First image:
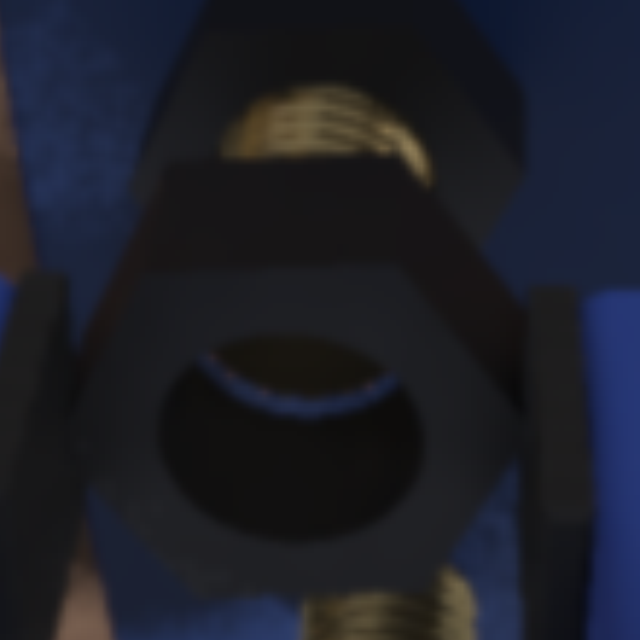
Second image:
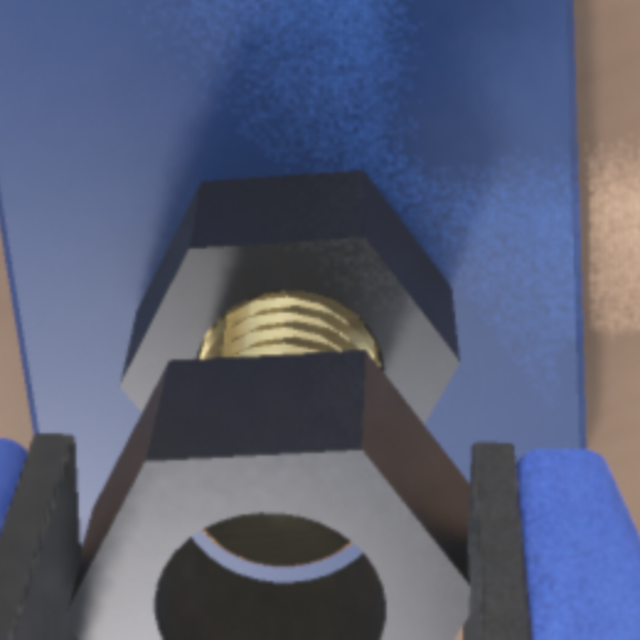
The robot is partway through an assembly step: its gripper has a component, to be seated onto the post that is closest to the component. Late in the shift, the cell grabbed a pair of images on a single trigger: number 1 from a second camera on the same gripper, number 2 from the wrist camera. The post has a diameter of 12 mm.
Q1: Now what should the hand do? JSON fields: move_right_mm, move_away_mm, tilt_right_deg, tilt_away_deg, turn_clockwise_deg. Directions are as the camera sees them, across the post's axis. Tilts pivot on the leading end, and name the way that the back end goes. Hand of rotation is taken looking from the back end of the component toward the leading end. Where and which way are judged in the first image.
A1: {"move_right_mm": 0.0, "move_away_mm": 0.0, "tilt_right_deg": -2, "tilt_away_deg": 0, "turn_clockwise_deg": 0}
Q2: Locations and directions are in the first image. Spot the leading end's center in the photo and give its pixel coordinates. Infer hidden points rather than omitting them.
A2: (303, 317)
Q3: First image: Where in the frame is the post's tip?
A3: (303, 312)
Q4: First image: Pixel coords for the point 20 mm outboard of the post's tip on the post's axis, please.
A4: (263, 575)
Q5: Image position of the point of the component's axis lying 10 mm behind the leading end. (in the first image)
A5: (290, 439)
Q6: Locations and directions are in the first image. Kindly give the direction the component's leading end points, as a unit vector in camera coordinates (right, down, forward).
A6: [-0.01, -0.36, 0.93]
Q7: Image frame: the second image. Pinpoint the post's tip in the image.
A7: (283, 489)
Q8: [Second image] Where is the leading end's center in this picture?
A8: (282, 495)
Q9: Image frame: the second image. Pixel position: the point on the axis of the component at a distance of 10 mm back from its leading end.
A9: (270, 607)
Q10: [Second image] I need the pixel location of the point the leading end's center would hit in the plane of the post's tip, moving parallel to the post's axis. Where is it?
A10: (282, 490)
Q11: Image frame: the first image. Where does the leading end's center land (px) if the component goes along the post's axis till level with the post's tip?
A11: (304, 312)
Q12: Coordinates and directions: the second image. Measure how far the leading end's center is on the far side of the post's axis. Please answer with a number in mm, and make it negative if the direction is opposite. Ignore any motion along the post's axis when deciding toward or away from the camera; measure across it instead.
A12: 0
